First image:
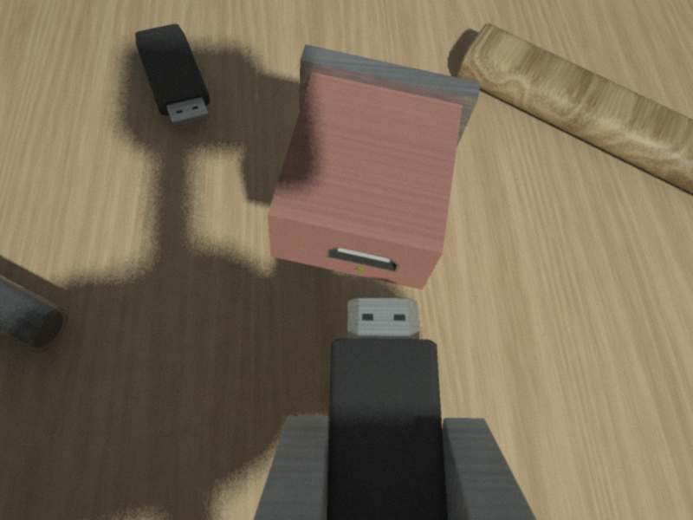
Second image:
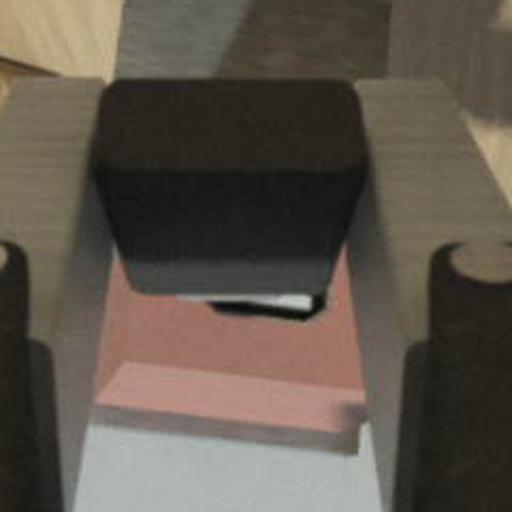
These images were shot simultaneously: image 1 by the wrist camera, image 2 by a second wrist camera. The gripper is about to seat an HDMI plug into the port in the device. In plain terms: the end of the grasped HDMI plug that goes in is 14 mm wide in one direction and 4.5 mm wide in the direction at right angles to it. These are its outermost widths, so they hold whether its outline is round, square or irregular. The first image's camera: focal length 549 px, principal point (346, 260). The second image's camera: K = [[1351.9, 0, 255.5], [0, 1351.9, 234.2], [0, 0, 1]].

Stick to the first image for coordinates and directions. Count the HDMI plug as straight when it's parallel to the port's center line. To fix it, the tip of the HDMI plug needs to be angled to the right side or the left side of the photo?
It needs to be angled to the right side.
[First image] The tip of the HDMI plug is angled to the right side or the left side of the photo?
It is angled to the left side.
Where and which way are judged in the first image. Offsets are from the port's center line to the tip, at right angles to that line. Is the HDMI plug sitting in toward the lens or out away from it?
in
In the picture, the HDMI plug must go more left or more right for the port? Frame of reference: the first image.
More left
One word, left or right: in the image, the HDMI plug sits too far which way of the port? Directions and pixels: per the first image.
right
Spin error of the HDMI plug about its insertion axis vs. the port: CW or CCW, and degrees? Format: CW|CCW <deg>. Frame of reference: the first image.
CCW 5
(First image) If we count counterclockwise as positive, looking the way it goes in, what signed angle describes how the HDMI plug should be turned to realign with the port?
-5°
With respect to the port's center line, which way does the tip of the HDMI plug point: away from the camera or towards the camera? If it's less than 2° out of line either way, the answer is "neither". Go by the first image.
neither
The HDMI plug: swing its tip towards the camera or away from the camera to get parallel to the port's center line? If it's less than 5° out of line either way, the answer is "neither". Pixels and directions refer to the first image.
neither
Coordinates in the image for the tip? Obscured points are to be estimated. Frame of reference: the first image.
(382, 301)
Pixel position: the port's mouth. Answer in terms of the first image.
(363, 258)
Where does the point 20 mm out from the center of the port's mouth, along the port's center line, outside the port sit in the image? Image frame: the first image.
(344, 348)
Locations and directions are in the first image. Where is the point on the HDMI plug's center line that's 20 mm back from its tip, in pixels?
(384, 401)
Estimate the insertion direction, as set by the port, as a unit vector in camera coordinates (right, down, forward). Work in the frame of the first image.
[0.19, -0.87, 0.45]
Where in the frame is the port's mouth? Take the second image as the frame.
(264, 294)
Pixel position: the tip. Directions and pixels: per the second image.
(229, 279)
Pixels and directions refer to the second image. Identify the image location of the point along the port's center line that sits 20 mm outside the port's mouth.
(306, 255)
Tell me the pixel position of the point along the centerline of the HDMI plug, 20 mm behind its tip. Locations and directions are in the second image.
(229, 231)
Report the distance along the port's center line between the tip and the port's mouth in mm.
9.0 mm
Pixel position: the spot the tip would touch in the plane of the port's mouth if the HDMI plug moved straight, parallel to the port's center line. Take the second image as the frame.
(214, 296)
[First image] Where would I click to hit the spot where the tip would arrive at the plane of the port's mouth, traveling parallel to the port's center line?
(389, 262)
